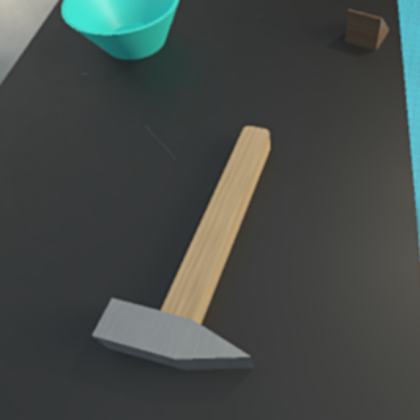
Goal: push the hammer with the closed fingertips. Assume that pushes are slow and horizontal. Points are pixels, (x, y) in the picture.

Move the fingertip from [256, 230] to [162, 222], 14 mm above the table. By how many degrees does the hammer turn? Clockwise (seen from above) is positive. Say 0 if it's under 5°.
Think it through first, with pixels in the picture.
In the picture, it goes mostly left.
The center of mass is at [172, 323].
The push's line passes above the center of mass.
Pushing left, above the center of mass, turns it counterclockwise.
Answer: -38
